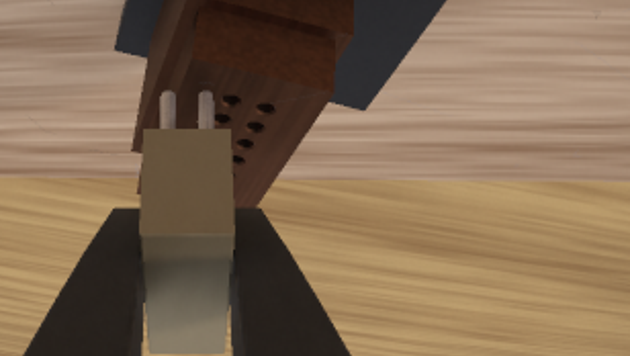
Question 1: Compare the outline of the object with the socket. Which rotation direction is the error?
Counterclockwise
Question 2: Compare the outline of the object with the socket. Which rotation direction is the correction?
Clockwise
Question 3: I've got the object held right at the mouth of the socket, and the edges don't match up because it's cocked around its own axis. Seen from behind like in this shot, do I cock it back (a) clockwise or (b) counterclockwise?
a
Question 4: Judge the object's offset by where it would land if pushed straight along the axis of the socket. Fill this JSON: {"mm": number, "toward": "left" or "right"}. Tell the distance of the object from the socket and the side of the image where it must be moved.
{"mm": 5, "toward": "right"}
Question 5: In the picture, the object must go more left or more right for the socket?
More right
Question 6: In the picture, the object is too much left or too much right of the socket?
Too much left
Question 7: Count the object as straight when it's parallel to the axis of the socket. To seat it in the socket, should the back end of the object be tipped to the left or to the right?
left
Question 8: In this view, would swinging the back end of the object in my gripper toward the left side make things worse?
No
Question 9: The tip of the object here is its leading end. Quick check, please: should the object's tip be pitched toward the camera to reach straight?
Yes
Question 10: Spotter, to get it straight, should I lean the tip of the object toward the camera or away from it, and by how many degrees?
Toward the camera, 8°
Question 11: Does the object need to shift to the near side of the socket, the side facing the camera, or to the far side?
far
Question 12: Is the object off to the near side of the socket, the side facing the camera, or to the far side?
near
